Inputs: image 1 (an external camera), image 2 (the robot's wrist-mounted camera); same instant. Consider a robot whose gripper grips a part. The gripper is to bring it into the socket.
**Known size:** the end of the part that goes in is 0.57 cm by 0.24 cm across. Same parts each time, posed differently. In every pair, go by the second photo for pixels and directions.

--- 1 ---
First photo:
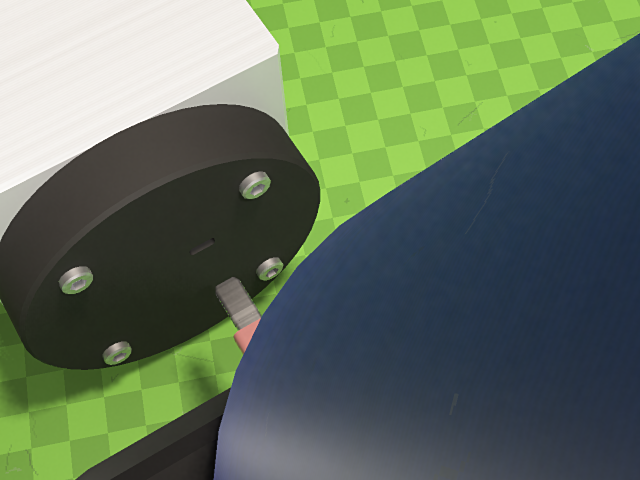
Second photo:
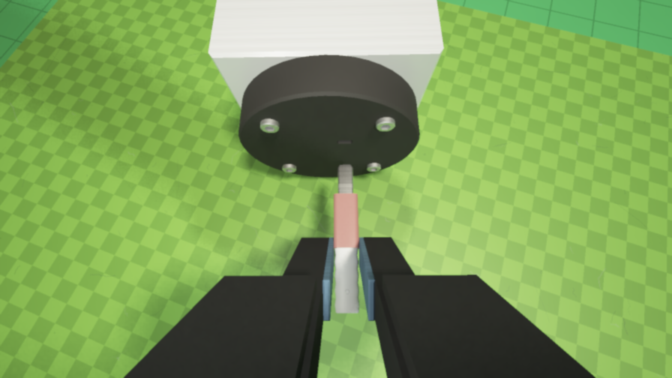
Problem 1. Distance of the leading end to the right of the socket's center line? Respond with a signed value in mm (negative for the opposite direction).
0.0
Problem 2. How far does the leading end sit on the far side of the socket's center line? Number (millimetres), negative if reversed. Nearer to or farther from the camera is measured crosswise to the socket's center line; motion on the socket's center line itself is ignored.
0.0
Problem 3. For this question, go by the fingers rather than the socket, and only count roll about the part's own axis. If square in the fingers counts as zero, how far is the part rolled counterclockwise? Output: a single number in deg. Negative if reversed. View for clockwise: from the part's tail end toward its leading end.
0
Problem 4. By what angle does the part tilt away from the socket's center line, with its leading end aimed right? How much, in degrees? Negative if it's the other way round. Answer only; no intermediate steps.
0
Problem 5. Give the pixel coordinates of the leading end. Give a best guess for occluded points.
[345, 165]
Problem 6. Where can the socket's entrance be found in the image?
[344, 141]
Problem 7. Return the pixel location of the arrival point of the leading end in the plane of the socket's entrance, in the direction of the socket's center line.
[344, 141]
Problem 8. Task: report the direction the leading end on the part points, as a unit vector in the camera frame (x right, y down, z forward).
[0.00, -0.95, 0.31]

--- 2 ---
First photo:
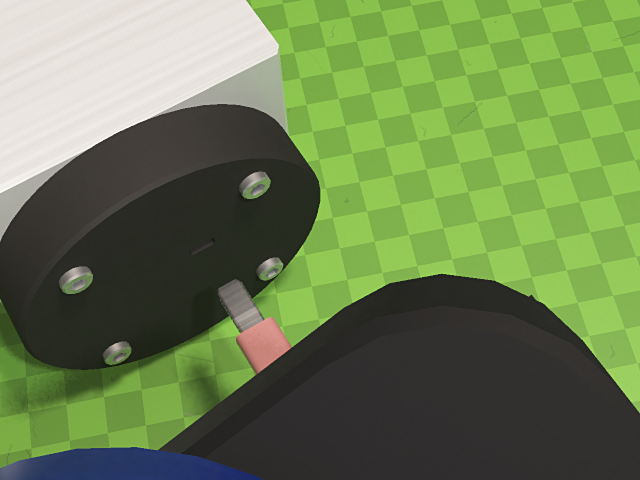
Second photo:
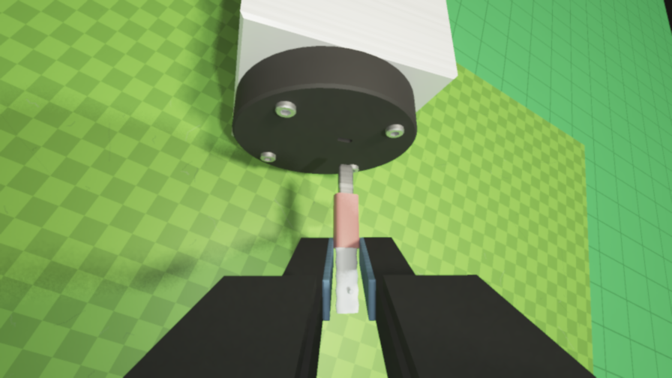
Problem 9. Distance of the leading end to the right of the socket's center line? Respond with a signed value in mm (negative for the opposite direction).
+0.1
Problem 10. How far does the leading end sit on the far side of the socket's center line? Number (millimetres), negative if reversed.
0.0
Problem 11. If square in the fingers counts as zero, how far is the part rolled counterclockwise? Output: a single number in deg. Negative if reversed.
-22
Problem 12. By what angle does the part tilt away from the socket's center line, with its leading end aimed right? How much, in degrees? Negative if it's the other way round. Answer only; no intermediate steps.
0
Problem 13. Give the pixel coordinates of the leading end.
[345, 165]
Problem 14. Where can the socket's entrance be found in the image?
[344, 140]
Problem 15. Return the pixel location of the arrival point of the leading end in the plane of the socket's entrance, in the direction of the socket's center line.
[345, 140]
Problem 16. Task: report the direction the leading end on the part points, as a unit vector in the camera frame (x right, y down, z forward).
[0.00, -0.95, 0.31]

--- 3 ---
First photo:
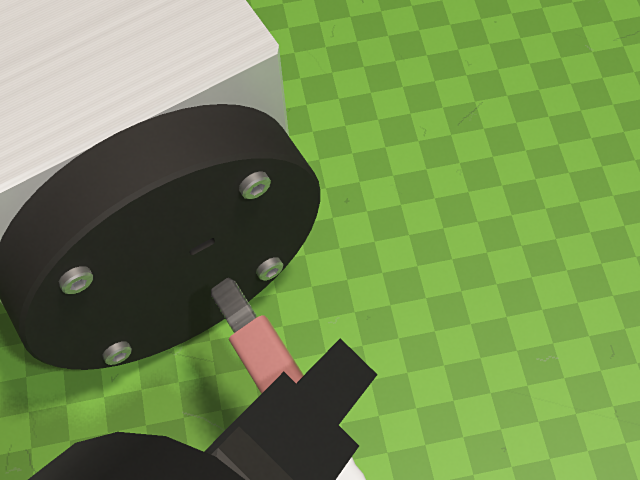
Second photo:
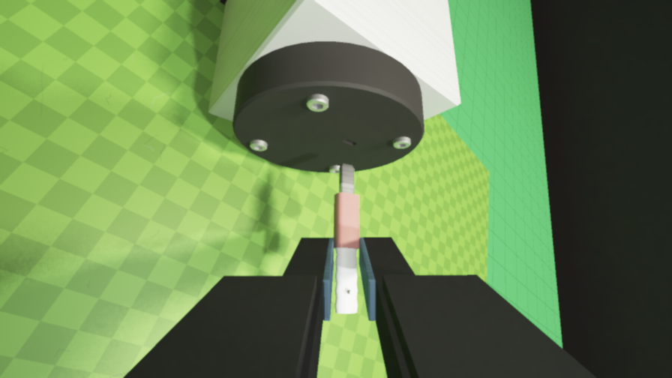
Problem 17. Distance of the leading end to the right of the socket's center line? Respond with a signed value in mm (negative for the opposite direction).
-1.1
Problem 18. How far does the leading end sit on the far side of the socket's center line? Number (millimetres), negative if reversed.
0.0
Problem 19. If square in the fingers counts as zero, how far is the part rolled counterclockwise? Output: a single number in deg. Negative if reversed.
-27
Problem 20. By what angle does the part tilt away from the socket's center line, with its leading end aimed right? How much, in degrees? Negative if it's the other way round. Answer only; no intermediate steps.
0
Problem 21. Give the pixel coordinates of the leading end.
[346, 165]
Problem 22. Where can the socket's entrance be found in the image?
[349, 142]
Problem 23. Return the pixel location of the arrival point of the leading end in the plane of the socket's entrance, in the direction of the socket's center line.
[346, 142]
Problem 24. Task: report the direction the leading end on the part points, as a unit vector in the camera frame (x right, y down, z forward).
[0.01, -0.96, 0.29]

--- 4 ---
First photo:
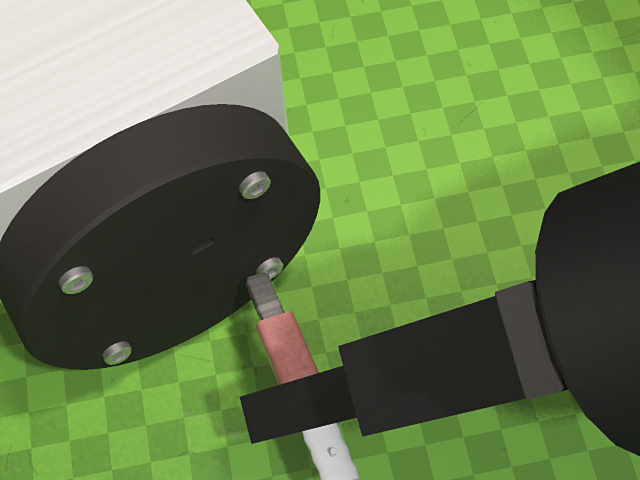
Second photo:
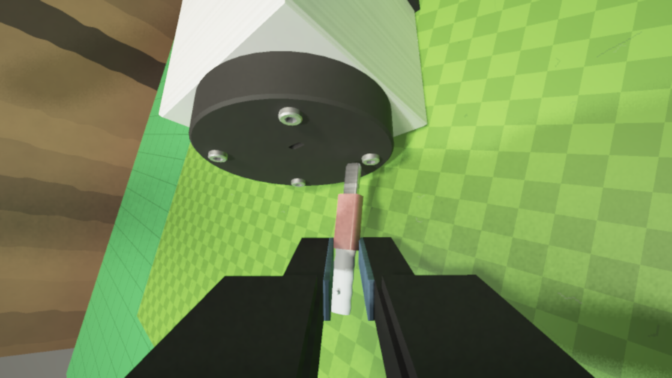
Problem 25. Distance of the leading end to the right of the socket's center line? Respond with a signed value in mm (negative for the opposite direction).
+20.3
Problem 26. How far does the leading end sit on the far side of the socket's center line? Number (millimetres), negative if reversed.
+8.3
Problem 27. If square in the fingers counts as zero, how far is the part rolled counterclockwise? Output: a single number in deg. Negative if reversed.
+31
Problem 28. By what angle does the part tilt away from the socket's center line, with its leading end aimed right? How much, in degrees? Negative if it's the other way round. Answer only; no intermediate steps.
+6
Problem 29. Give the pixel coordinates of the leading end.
[353, 164]
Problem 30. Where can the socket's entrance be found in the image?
[296, 146]
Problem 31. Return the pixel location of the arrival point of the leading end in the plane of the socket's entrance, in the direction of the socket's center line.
[353, 156]
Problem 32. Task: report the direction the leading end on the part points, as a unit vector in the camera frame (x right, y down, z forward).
[0.10, -0.97, 0.20]

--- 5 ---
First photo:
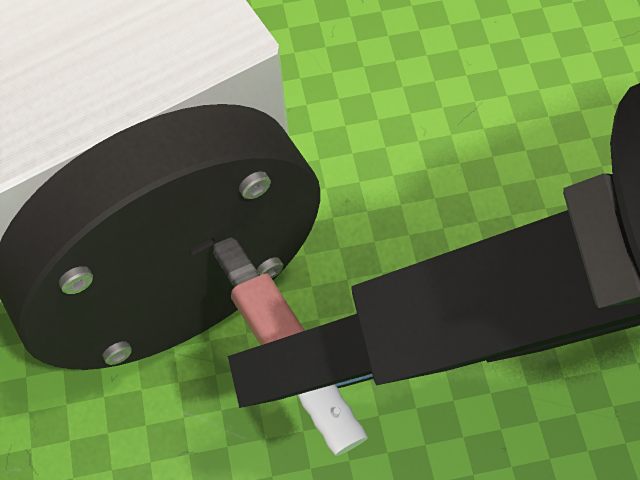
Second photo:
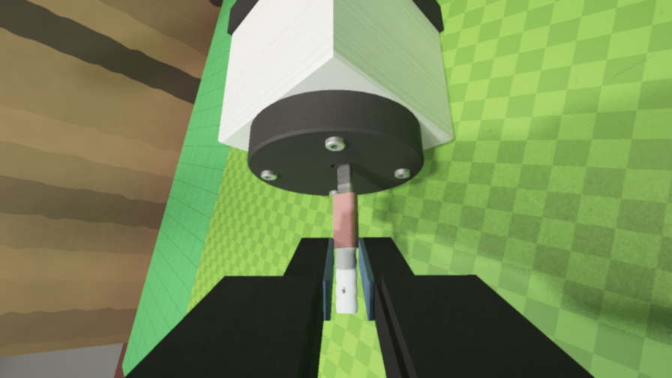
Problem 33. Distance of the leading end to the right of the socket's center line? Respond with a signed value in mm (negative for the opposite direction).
+3.0
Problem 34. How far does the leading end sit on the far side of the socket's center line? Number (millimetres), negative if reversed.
-2.7
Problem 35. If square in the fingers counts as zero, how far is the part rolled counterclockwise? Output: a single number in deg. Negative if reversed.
+32
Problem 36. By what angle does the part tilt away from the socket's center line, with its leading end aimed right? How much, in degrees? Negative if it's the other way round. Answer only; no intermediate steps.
0
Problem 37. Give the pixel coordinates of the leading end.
[344, 165]
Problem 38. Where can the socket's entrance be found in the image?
[337, 165]
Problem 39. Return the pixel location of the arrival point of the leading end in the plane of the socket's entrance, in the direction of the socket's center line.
[344, 162]
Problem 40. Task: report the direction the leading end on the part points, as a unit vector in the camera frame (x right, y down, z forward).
[0.00, -0.95, 0.31]
